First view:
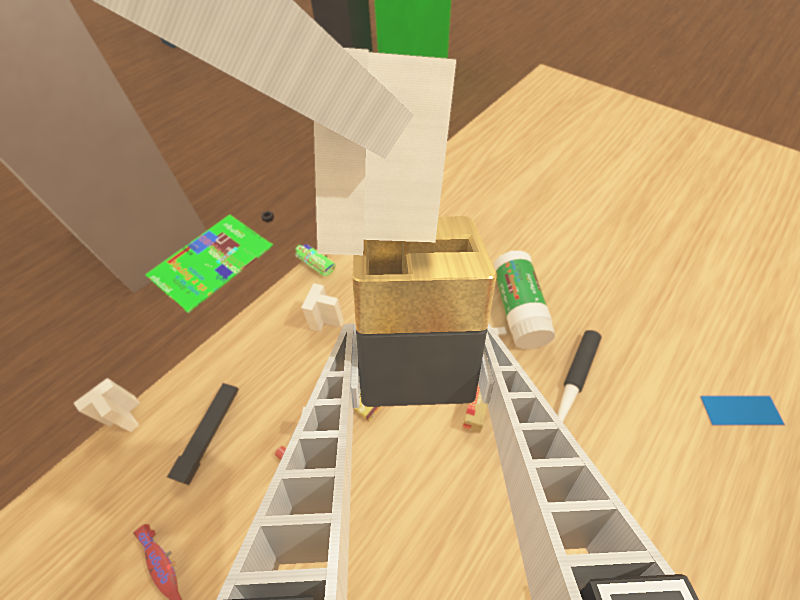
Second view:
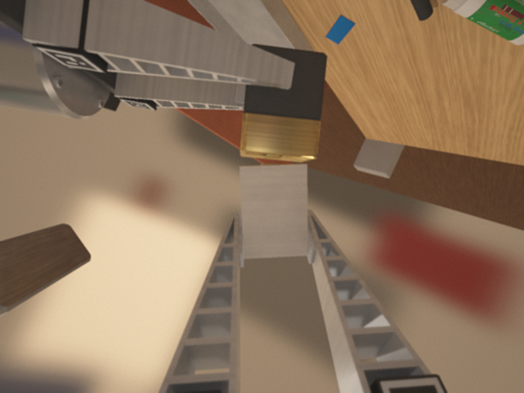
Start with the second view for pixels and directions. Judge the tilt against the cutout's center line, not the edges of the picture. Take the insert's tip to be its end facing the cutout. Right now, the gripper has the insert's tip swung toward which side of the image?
Left

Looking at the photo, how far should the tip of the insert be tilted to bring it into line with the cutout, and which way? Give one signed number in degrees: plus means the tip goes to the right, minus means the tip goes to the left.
6.8°

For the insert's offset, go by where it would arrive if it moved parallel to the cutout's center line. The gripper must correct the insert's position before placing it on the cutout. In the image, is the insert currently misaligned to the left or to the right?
To the left

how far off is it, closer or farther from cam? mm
closer, 11.3 mm

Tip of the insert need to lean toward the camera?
No
